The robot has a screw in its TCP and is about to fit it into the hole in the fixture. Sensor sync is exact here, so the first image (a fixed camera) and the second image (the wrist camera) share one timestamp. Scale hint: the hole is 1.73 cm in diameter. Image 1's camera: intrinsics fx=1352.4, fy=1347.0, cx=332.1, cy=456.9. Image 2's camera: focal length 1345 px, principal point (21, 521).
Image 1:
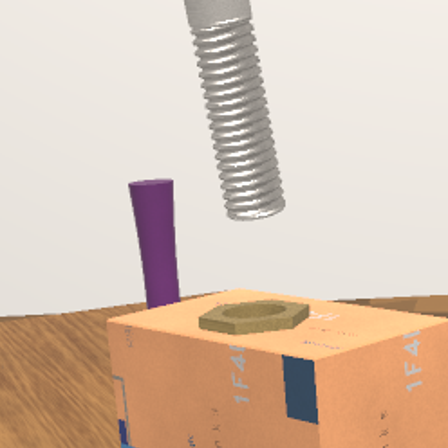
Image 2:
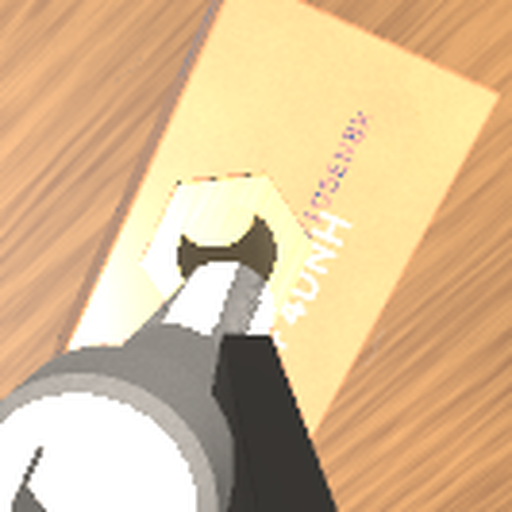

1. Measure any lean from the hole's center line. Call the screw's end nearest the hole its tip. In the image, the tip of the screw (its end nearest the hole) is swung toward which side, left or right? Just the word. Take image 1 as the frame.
right

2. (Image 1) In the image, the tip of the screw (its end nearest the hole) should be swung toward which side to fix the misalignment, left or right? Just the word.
left

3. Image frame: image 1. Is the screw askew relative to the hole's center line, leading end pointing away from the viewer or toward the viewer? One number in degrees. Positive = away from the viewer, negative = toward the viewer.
9

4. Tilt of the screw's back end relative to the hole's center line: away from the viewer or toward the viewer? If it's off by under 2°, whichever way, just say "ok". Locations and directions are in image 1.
Toward

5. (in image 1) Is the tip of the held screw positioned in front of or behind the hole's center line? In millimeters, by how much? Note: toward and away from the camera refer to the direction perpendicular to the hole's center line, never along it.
In front, 2.8 mm

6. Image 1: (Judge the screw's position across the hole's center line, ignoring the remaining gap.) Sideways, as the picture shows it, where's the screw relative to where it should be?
Too far right

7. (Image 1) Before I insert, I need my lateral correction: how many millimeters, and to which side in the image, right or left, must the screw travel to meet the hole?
2.8 mm, left

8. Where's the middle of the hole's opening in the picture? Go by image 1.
(254, 310)

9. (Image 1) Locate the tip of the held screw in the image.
(256, 211)

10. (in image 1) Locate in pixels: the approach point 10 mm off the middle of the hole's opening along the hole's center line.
(250, 273)

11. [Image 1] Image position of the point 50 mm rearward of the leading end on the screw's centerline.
(218, 12)

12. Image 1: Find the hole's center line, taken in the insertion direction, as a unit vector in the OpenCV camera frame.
[0.07, 0.95, 0.31]

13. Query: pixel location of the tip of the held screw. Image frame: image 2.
(224, 309)

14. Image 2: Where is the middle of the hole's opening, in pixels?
(226, 255)

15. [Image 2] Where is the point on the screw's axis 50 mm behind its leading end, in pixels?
(168, 387)

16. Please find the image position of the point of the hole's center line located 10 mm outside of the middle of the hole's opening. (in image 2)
(229, 266)

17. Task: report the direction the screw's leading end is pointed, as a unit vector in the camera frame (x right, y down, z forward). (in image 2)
[0.28, -0.33, 0.90]

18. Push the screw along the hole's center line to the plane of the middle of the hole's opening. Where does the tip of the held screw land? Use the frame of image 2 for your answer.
(218, 276)

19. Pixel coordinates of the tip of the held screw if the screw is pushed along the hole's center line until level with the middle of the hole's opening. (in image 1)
(264, 312)
